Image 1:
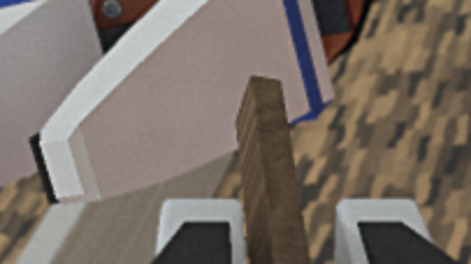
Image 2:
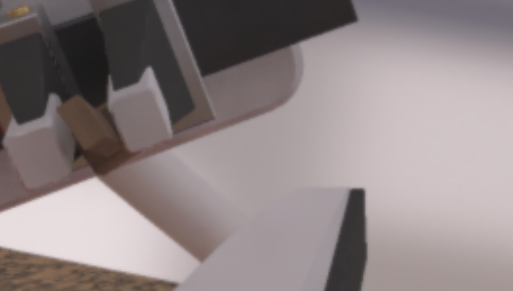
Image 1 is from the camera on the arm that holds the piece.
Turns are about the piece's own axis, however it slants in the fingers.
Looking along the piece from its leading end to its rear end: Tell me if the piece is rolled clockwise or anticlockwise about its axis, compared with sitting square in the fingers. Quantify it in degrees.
14° anticlockwise
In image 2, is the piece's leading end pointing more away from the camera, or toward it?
Toward
